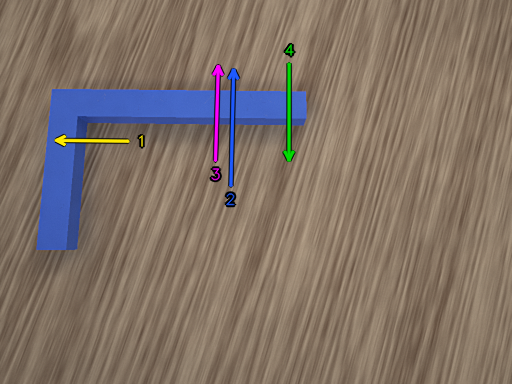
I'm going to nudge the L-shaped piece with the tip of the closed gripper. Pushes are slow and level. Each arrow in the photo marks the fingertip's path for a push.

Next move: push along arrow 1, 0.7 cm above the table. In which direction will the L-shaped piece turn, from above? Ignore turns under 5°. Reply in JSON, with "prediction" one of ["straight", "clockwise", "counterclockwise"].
{"prediction": "straight"}

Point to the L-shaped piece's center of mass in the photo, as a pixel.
(141, 132)
